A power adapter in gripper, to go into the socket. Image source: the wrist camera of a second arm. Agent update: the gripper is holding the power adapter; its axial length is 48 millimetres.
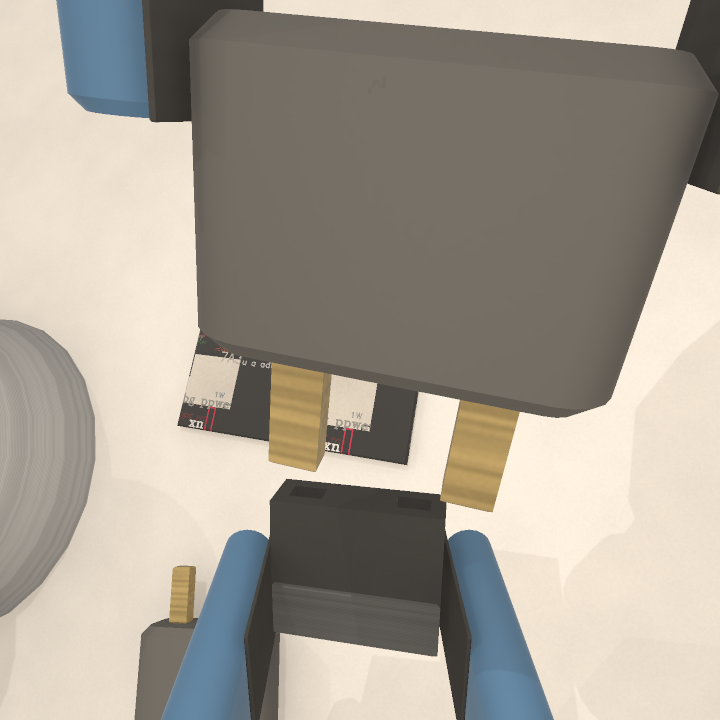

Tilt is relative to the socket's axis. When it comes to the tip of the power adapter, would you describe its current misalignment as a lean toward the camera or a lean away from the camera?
Away

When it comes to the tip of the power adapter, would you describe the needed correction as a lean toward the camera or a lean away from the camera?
Toward

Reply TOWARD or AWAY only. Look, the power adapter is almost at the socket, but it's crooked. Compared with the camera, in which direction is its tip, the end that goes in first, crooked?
AWAY

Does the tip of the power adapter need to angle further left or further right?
Further right

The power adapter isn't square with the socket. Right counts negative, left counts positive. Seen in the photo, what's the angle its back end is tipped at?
-5°

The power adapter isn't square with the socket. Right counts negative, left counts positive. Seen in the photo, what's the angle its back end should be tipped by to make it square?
5°

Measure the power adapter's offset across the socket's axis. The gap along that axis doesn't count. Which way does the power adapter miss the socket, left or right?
right

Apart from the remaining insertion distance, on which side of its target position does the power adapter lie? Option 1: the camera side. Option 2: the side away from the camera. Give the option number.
1

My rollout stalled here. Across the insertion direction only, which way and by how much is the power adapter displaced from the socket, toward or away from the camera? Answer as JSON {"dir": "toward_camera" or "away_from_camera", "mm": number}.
{"dir": "toward_camera", "mm": 38}

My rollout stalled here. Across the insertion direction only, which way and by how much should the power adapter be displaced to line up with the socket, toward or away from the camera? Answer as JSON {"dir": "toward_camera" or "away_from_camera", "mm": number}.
{"dir": "away_from_camera", "mm": 38}
